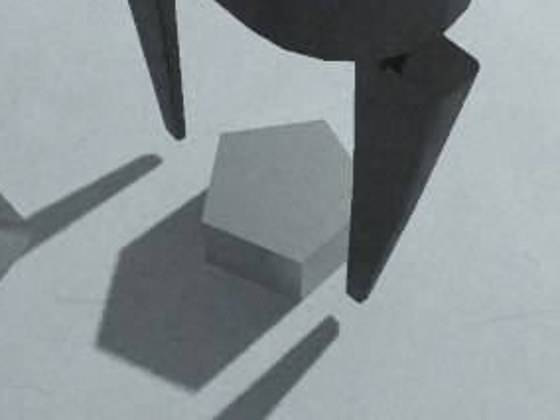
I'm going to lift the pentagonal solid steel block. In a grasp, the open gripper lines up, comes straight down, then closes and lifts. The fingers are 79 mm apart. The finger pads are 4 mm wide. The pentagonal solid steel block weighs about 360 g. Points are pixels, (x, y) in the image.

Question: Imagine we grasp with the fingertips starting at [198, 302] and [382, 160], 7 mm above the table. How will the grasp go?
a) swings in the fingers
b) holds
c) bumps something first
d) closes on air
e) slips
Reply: b
